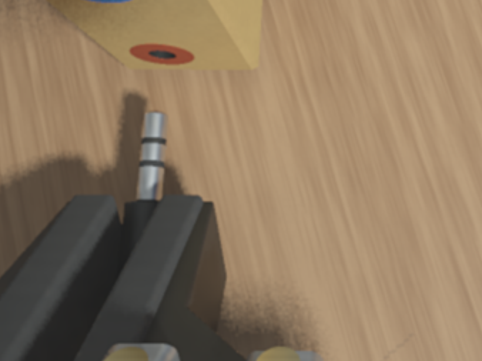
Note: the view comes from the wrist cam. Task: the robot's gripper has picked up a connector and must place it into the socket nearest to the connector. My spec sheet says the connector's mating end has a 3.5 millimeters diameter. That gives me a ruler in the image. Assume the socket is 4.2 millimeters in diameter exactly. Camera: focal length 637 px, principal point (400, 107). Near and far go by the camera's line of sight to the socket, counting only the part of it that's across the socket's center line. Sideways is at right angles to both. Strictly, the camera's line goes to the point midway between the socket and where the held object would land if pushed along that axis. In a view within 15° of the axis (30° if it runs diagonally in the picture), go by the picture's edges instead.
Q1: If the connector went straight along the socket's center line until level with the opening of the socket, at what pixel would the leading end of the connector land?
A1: (162, 55)
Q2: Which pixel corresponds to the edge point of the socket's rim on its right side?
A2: (176, 56)
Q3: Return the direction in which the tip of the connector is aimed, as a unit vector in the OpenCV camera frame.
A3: [-0.02, -0.96, 0.28]
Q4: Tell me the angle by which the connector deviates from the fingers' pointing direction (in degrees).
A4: 45 degrees
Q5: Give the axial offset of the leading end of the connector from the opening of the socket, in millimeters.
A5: 9.3 mm
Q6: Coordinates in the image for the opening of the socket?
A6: (162, 54)
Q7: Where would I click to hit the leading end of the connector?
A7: (156, 112)
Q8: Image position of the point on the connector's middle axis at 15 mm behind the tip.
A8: (147, 210)
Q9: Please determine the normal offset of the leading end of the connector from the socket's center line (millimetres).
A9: 0.6 mm
